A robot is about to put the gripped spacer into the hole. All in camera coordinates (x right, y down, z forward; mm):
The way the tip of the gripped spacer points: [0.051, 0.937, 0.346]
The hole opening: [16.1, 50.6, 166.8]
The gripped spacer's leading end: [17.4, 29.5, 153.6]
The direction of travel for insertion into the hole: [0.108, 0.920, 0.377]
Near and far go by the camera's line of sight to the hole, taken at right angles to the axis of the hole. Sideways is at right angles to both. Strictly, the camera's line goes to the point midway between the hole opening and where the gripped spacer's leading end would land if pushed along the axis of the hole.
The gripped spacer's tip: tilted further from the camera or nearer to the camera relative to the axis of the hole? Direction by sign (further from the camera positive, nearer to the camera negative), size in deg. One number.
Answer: -2
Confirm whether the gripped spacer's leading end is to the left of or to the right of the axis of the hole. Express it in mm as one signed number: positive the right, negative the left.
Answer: +4.1
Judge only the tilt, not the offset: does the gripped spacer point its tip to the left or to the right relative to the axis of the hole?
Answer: Left
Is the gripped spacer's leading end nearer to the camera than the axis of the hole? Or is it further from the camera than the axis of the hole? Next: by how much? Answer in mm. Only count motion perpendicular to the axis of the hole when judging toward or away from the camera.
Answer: Nearer, 4.0 mm
